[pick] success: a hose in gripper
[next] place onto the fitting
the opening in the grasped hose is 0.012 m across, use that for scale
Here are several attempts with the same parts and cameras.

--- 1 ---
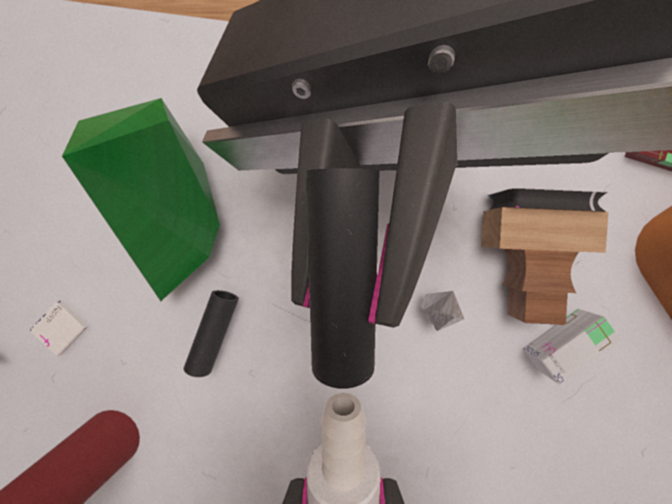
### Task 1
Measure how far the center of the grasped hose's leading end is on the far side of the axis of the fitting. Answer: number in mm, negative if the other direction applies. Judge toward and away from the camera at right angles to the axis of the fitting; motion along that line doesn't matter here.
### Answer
-0.1
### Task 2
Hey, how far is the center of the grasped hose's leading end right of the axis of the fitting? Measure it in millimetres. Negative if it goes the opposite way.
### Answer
-0.1
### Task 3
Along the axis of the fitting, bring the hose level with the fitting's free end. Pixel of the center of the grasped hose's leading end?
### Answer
x=343, y=406
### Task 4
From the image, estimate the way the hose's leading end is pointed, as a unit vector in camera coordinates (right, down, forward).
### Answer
[0.00, 0.98, 0.20]

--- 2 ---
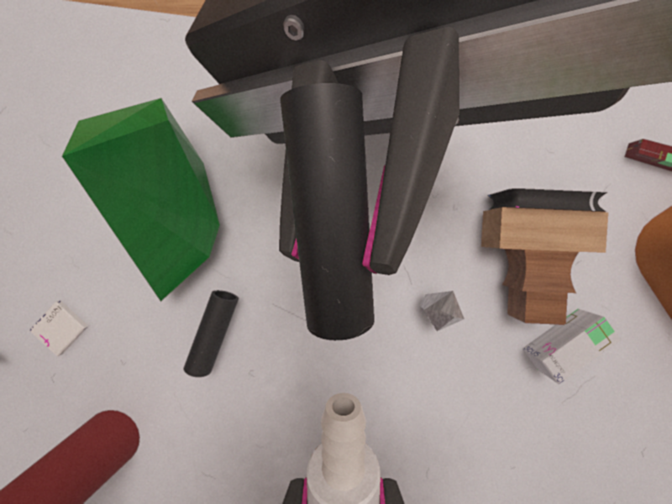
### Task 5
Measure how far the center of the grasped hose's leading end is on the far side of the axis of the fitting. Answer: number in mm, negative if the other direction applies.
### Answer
-2.3
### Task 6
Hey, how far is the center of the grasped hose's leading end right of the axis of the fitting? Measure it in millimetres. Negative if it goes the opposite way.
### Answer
-0.6
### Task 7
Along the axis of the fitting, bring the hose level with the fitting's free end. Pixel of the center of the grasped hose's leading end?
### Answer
x=341, y=414
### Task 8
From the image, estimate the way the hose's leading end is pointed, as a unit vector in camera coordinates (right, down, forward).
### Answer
[0.08, 0.97, 0.22]

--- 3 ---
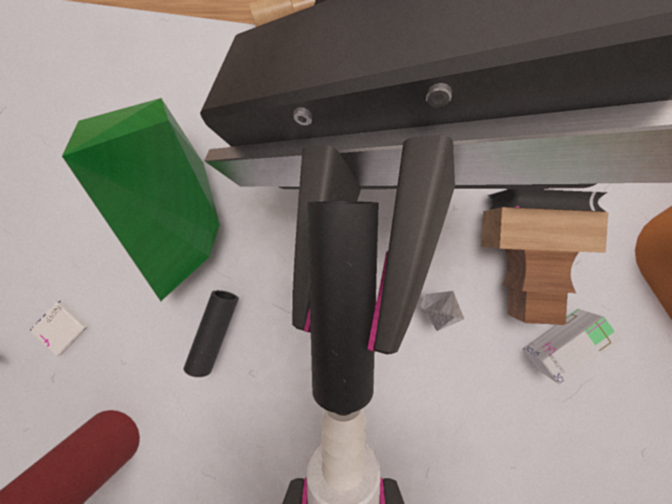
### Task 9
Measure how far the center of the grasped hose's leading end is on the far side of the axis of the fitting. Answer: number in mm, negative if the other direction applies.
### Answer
0.0
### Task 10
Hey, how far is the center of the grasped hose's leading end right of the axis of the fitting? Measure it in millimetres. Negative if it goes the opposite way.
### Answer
-0.1
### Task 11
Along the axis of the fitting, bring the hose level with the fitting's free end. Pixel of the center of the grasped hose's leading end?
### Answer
x=342, y=406
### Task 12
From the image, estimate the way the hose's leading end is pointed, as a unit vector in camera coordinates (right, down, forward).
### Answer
[0.00, 0.98, 0.19]

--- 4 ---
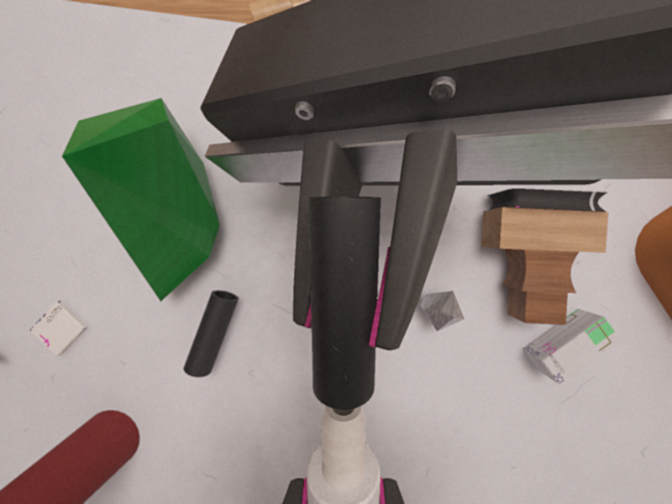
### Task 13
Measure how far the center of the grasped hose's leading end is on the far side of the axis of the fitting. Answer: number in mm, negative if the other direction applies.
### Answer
0.0
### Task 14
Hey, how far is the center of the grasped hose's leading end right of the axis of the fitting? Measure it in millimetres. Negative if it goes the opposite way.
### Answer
0.1
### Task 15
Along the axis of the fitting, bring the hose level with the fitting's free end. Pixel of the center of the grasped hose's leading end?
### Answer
x=343, y=406
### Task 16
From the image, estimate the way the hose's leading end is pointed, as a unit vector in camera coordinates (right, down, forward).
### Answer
[0.00, 0.98, 0.20]

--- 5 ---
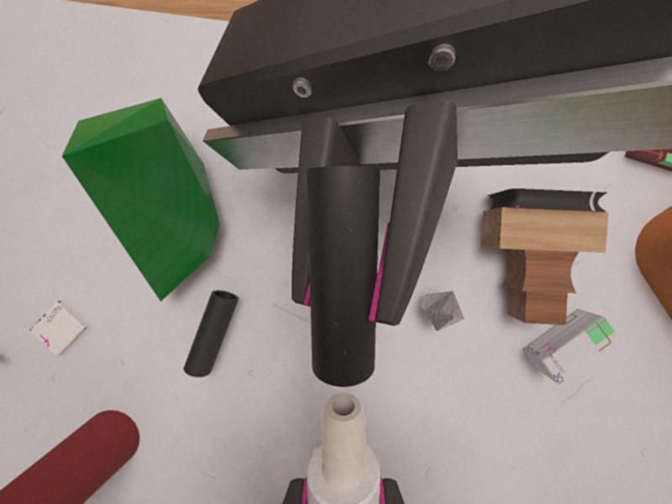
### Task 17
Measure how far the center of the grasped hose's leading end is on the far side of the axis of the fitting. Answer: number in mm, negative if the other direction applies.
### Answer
0.0
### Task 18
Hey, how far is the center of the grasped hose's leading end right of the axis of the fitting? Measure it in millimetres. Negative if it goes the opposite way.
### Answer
0.0
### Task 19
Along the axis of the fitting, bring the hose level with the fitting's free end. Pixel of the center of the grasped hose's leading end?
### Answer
x=343, y=406
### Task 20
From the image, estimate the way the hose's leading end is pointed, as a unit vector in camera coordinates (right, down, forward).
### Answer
[0.00, 0.98, 0.19]

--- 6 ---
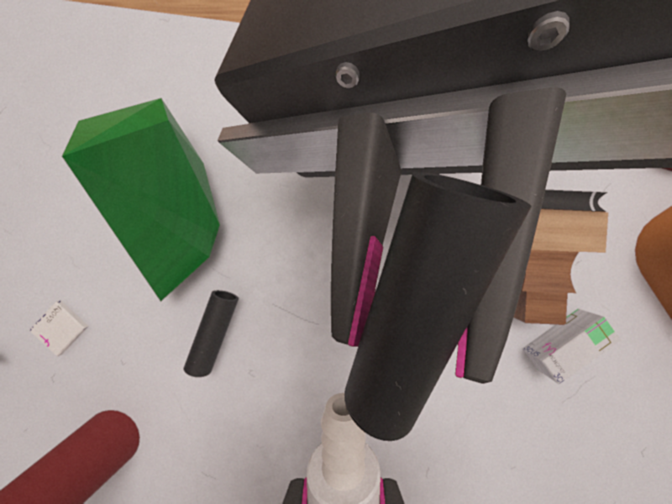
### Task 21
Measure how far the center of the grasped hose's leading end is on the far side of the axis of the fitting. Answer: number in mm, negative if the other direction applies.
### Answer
-8.9
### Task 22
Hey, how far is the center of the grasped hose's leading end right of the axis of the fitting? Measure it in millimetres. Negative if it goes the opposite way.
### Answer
8.3
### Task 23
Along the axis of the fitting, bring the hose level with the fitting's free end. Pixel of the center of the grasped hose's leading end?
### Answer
x=378, y=441
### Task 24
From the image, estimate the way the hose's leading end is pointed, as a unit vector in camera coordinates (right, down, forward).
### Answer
[-0.20, 0.88, 0.42]

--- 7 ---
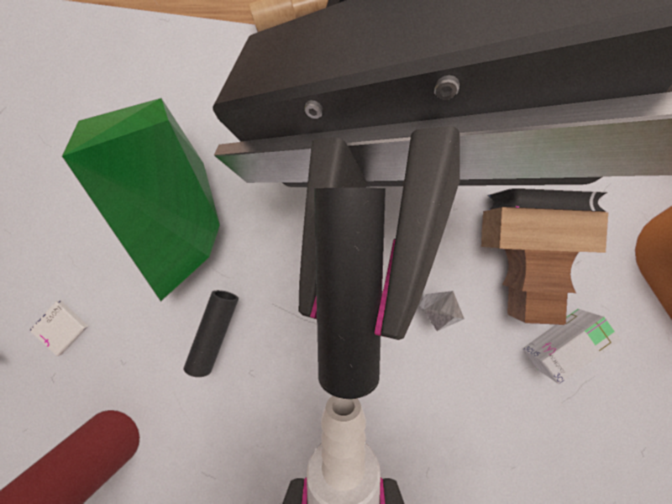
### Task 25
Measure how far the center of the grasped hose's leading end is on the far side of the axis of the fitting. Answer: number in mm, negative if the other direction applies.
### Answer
0.9
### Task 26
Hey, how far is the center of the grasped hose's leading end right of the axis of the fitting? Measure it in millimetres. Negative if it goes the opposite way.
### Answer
1.3
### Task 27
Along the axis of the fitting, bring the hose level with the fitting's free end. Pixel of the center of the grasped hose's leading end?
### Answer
x=348, y=403
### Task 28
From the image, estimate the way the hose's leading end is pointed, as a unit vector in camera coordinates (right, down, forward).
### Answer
[0.00, 0.98, 0.19]

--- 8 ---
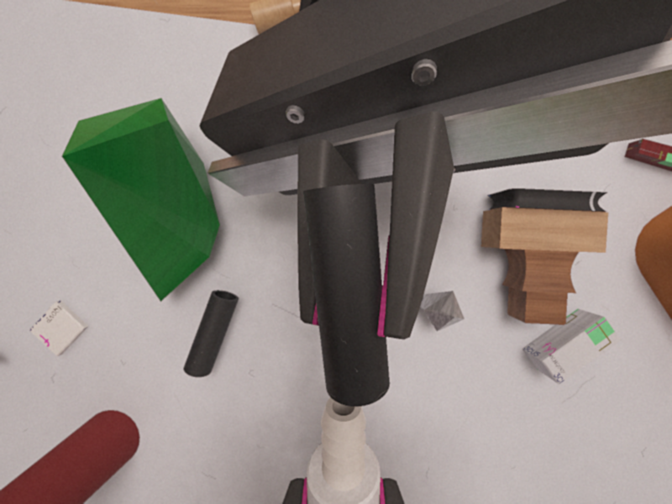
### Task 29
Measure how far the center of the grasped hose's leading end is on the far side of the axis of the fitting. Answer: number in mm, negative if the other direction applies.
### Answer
-1.8
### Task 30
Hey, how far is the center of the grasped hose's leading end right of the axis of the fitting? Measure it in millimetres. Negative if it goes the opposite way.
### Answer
3.5
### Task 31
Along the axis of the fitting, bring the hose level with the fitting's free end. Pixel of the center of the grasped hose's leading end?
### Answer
x=357, y=412
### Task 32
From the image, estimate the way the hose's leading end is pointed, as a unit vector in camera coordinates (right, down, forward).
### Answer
[0.10, 0.99, 0.14]
